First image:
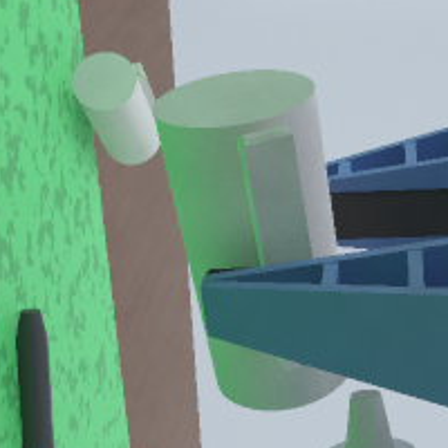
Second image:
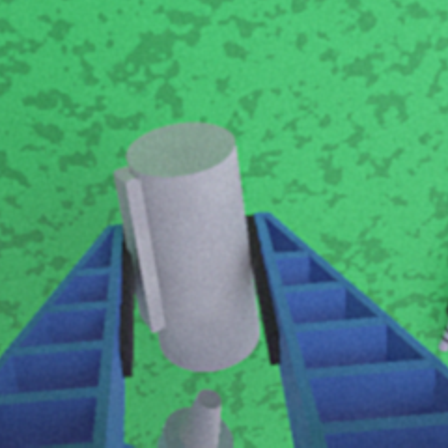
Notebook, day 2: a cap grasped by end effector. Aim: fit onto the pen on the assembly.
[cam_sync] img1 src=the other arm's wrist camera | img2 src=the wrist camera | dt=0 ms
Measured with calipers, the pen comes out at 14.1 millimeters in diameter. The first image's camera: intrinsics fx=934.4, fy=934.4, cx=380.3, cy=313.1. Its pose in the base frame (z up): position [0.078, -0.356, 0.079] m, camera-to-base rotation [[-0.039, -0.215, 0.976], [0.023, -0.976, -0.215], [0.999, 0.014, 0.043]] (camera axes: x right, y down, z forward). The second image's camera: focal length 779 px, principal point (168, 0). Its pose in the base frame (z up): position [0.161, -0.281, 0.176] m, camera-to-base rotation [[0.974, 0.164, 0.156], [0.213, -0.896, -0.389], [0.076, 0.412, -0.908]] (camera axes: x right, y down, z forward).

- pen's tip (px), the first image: (365, 393)
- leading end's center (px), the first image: (285, 369)
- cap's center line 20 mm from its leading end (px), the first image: (261, 240)
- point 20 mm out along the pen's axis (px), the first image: (355, 250)
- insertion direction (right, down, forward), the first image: [0.07, 0.97, 0.22]
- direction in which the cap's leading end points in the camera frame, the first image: [0.10, 0.84, 0.54]
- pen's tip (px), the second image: (209, 398)
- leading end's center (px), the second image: (209, 334)
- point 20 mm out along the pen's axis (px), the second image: (236, 305)
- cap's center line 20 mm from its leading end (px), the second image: (195, 242)
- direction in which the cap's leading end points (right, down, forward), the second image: [0.14, 0.94, 0.30]
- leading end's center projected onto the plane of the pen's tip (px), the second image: (204, 352)
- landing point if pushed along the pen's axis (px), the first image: (287, 398)
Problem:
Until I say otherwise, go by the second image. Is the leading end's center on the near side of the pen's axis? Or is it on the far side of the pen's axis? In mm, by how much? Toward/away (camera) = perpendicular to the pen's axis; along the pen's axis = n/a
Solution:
10.3 mm to the far side
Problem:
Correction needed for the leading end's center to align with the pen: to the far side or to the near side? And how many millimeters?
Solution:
10.3 mm to the near side
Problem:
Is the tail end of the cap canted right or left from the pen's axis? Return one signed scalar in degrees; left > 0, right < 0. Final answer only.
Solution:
19.6
